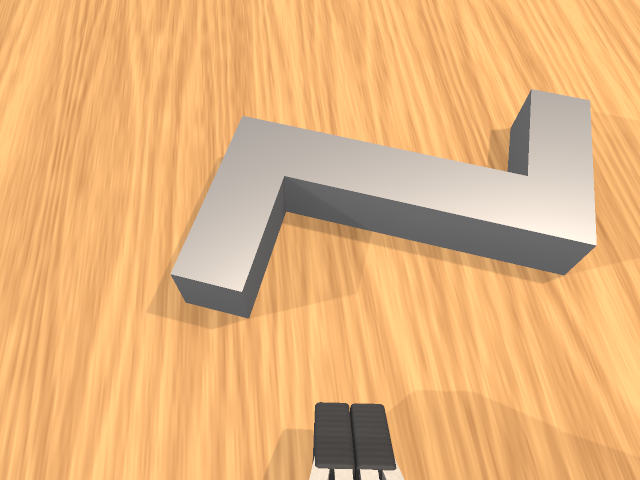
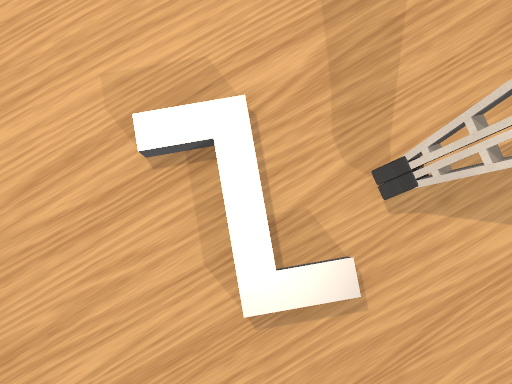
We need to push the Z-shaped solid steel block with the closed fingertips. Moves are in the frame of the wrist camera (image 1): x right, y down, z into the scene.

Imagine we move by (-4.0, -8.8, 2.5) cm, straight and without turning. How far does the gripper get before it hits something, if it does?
About 4.3 cm
